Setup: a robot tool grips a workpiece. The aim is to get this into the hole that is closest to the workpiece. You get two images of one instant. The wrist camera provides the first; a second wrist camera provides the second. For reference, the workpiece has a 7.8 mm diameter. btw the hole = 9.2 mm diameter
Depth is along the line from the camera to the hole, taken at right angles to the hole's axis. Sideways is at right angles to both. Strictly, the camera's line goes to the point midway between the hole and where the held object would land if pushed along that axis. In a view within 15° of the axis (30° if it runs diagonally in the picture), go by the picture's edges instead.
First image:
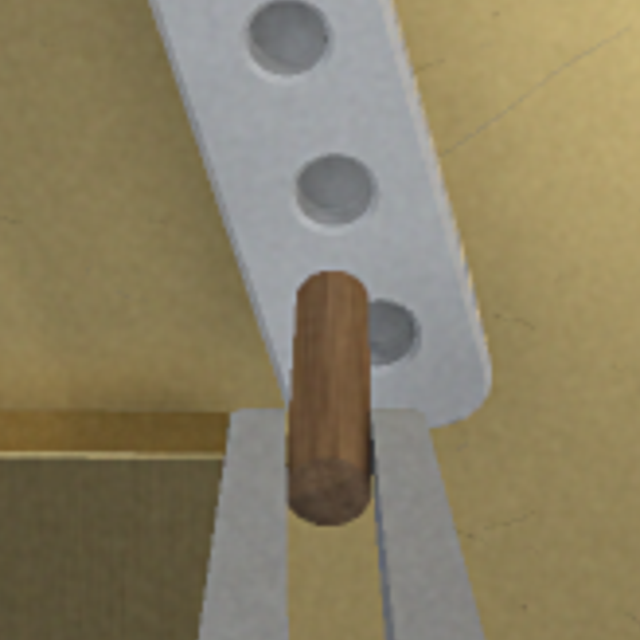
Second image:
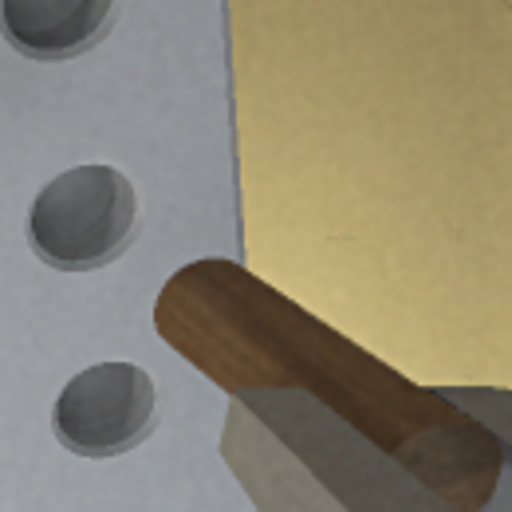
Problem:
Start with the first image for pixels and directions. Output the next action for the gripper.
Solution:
Tilt the workpiece's back end 3° right and 3° toward the camera, pivoting on its leading end. Shift the workpiece 1.0 mm right and 1.1 mm toward the camera. Then guide it straight in.
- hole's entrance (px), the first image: (334, 194)
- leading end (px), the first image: (332, 301)
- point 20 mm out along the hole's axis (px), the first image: (340, 281)
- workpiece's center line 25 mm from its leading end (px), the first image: (328, 455)
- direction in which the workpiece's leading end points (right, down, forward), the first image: [0.05, -0.41, 0.91]
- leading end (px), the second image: (203, 305)
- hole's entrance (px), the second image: (86, 216)
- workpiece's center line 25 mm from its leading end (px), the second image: (391, 445)
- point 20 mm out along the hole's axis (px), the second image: (177, 308)
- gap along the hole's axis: 22.1 mm
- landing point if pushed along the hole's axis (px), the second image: (99, 203)
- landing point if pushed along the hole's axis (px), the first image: (326, 204)
